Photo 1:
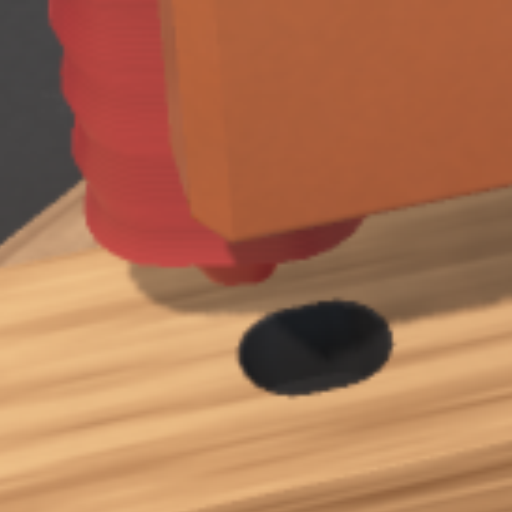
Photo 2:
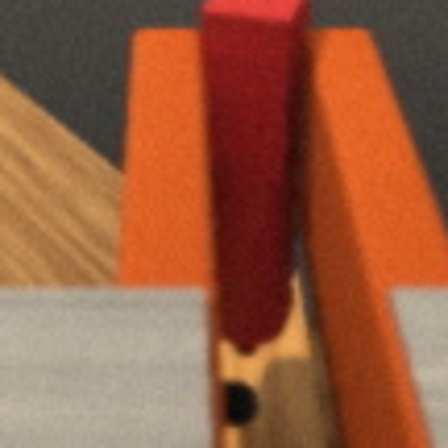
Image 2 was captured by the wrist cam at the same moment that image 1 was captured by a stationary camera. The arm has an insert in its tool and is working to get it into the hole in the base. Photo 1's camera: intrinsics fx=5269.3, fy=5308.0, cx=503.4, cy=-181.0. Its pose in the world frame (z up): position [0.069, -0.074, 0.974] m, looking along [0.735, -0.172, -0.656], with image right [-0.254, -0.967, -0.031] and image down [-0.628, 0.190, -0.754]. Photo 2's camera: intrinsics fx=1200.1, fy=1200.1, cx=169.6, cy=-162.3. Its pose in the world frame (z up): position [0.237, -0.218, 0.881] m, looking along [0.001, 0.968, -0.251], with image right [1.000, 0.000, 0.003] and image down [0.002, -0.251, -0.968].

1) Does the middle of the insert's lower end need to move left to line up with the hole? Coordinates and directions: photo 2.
Yes

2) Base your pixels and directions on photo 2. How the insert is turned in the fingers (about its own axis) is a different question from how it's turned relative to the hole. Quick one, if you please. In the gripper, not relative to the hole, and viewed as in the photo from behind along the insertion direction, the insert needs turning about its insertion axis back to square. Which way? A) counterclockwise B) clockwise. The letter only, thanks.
A

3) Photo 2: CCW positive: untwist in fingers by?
+16°

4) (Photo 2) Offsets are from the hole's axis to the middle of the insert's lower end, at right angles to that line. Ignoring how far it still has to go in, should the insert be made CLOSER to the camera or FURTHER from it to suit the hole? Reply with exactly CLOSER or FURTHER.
CLOSER

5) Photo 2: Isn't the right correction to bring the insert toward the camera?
Yes

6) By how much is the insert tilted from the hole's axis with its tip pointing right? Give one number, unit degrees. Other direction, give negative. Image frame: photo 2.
-1

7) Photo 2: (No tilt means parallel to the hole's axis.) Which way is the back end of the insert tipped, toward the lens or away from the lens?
Away from the lens

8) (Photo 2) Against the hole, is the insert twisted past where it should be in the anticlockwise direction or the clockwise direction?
clockwise

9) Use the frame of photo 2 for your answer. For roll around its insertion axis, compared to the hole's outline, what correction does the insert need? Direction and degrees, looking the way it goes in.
Counterclockwise 17°

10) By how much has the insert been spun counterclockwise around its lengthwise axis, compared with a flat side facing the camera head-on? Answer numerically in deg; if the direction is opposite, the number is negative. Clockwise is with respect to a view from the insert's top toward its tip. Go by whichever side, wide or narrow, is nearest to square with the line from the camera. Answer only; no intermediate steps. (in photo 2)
-12

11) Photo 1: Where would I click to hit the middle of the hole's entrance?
(315, 347)

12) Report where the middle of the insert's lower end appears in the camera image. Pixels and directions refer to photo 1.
(240, 266)

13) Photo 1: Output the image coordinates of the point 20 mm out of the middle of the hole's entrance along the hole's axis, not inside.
(291, 47)

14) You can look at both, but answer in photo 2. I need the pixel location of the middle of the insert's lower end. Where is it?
(247, 347)

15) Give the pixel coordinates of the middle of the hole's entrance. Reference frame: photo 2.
(231, 402)

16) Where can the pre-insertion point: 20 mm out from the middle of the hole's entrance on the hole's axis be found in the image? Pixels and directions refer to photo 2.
(234, 244)

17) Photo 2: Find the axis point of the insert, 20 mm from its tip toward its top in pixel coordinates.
(252, 185)

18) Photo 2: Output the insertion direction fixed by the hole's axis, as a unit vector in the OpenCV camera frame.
[0.00, 0.97, 0.25]

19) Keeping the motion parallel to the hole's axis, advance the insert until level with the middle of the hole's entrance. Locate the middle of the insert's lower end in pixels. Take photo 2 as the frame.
(246, 383)

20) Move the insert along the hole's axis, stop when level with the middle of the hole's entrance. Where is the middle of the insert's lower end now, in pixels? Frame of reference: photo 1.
(246, 334)

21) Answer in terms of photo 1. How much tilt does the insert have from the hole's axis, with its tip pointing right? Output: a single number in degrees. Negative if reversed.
2
